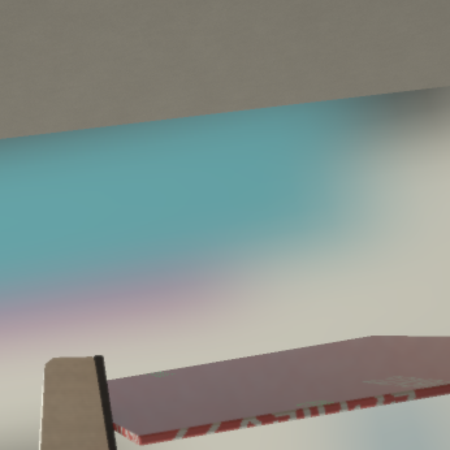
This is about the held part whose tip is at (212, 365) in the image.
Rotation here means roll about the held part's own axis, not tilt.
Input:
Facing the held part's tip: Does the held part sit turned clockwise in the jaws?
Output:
yes

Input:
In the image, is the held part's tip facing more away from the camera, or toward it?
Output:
away

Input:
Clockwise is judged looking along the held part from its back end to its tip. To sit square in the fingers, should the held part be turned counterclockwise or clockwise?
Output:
clockwise

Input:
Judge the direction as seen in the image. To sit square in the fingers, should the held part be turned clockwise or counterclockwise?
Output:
clockwise
